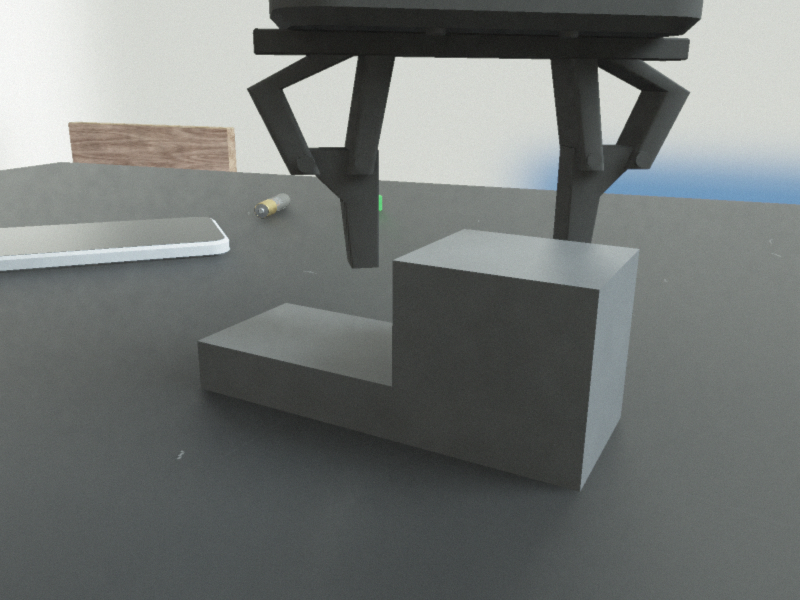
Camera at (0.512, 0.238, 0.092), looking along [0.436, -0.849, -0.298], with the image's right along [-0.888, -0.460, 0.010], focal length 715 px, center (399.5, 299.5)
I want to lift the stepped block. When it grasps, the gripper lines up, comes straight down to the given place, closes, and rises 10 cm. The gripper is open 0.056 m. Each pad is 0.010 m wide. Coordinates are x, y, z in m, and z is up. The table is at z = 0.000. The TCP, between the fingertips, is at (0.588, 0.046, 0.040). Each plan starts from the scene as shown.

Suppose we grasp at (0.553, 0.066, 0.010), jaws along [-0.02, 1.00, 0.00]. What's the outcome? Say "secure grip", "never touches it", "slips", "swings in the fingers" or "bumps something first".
secure grip

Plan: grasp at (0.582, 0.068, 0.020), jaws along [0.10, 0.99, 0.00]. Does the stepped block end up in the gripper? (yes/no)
yes

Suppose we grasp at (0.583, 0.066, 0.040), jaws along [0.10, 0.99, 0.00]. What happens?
It's held firmly, and lifts cleanly.

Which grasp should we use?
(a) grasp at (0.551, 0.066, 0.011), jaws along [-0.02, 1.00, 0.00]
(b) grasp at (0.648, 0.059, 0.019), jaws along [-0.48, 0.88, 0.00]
(a)

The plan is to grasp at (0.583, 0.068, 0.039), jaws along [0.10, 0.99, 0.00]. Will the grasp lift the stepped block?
Yes

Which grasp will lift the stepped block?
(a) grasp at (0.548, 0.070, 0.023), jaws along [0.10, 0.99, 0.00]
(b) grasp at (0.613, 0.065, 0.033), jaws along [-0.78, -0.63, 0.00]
(a)
